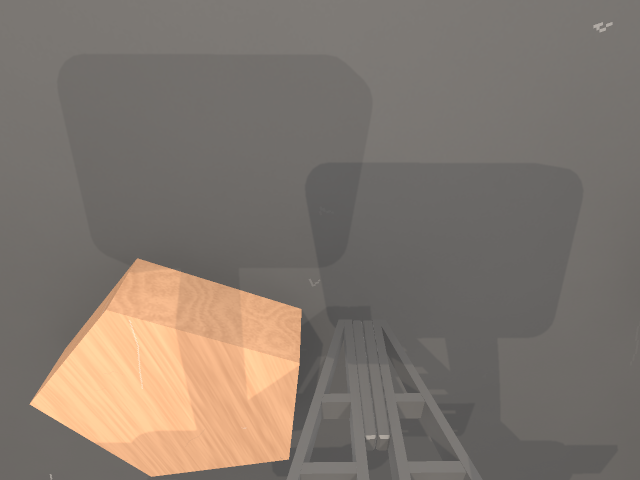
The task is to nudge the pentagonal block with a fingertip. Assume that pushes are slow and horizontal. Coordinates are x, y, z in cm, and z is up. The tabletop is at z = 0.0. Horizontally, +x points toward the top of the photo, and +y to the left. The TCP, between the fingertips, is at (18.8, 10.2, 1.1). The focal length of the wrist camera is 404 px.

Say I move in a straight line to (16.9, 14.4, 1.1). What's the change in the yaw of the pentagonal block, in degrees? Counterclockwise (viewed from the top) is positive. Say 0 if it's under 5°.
8
